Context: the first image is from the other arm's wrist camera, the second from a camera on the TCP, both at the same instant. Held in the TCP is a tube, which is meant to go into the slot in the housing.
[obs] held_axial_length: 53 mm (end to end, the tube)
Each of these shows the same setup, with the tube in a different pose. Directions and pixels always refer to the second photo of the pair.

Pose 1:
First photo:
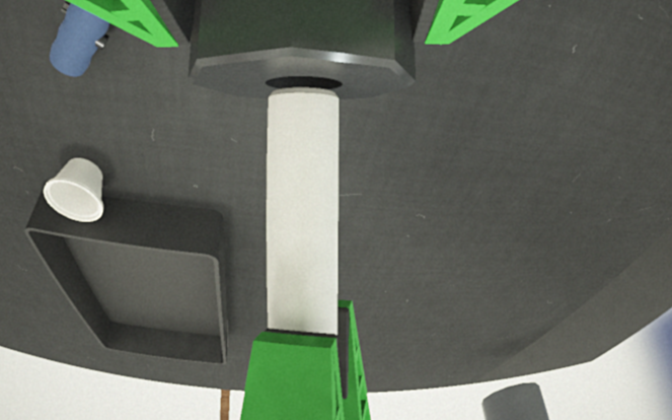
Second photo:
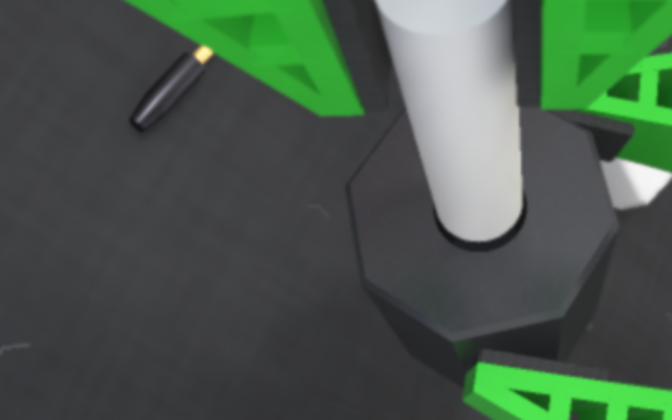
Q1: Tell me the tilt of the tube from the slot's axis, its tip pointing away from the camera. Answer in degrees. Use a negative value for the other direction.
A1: 0
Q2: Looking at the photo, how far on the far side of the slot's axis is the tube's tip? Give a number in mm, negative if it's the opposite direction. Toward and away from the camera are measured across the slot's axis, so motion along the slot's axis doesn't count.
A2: 0.0
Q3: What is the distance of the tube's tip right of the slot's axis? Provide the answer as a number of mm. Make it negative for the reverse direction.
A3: 0.0
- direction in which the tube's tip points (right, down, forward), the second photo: [0.02, 0.32, 0.95]
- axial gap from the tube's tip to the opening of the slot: 1.7 mm

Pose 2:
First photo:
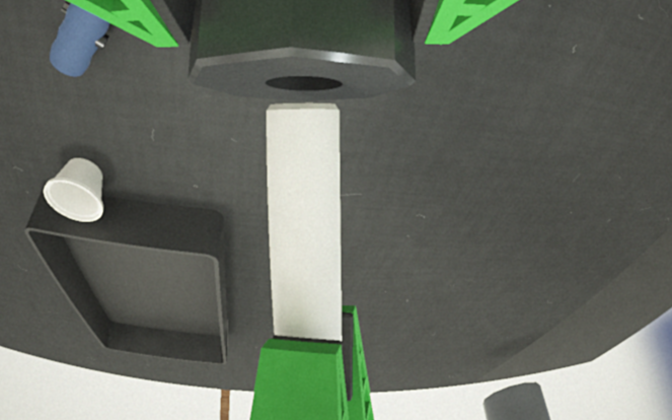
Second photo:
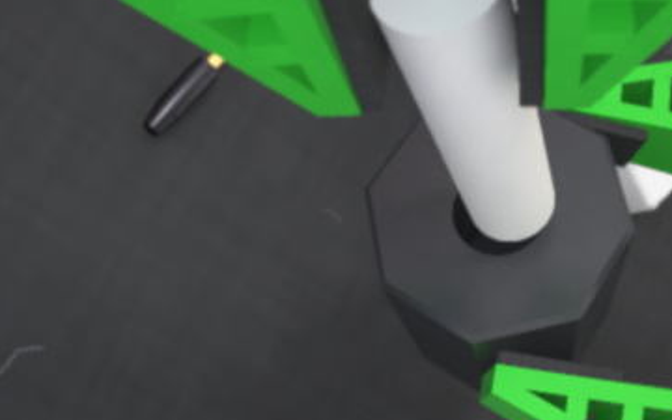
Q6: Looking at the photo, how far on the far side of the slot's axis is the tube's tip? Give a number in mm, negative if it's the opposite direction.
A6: -0.5
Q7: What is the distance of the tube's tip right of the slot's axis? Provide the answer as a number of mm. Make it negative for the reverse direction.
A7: 2.2
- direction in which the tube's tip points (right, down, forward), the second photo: [0.12, 0.32, 0.94]
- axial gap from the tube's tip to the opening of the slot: 4.1 mm

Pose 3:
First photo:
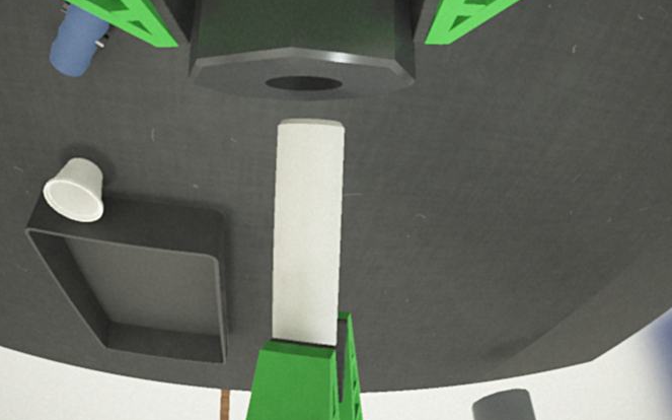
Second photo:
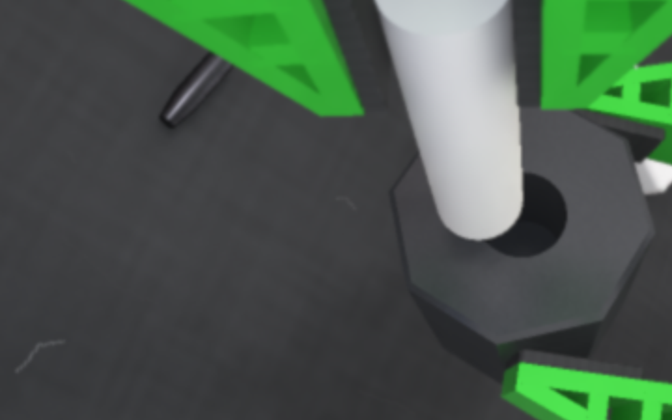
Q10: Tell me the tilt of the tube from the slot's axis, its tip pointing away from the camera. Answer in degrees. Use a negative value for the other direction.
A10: -2
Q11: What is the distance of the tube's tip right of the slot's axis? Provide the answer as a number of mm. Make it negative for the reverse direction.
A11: -6.1
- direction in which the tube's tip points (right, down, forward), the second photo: [0.02, 0.31, 0.95]
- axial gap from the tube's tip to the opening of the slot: 6.3 mm

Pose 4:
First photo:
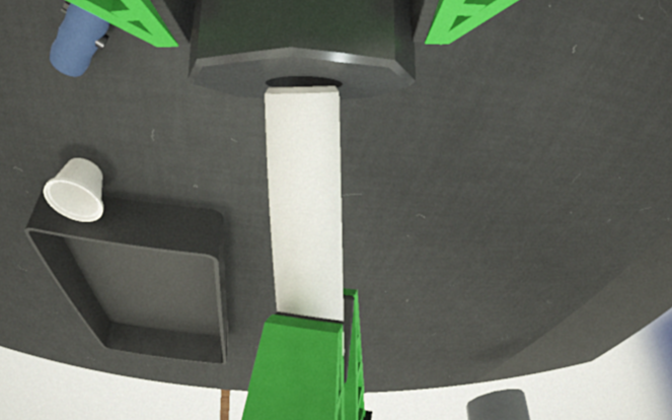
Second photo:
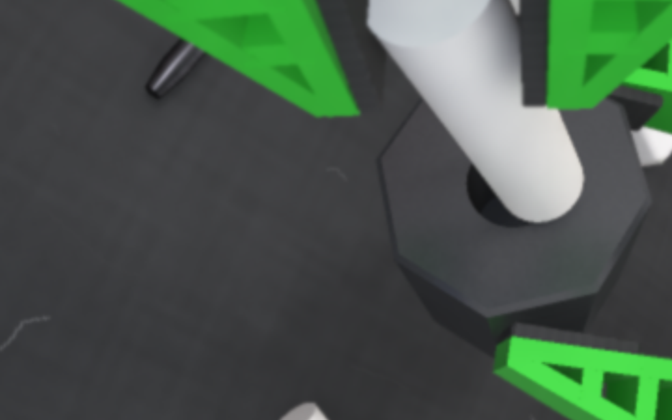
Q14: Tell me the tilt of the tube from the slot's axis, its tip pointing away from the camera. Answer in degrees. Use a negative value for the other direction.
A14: 0
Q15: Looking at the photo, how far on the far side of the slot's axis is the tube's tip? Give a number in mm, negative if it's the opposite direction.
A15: -0.6
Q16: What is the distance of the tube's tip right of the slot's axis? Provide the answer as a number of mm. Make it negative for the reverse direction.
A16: 4.2
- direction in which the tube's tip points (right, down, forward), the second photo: [0.22, 0.25, 0.94]
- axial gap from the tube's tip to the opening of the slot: 1.3 mm

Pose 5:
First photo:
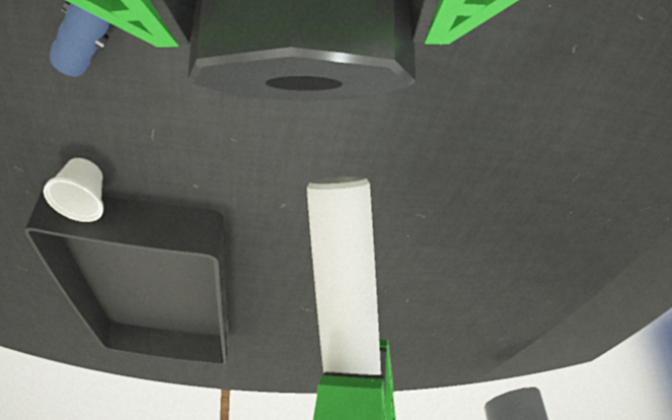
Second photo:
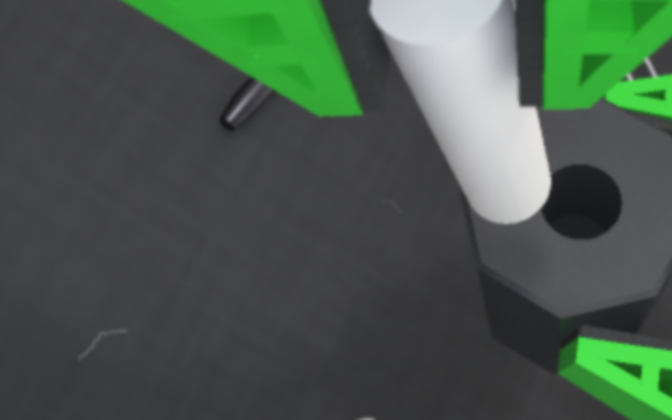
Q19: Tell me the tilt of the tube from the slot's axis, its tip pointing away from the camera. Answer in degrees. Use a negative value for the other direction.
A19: 4
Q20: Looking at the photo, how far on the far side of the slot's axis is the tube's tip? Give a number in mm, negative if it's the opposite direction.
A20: -5.2
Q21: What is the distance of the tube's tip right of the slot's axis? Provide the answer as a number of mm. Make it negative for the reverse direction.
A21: -11.6
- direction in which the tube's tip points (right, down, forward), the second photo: [0.11, 0.25, 0.96]
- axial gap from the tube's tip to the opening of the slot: 17.5 mm

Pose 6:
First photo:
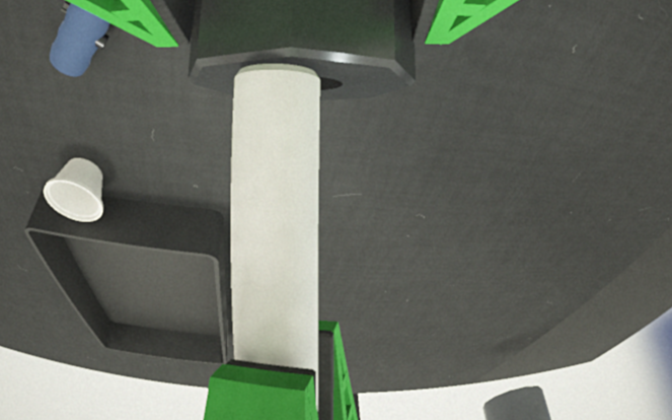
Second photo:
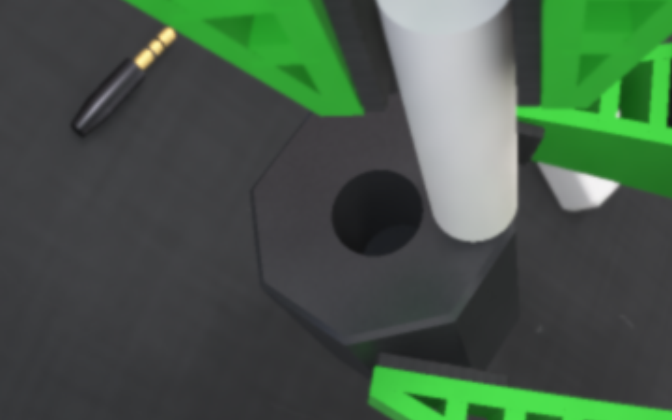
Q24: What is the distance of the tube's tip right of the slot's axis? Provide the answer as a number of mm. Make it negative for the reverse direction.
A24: 14.2
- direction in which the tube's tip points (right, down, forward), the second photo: [0.00, 0.32, 0.95]
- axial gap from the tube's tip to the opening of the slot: 1.2 mm
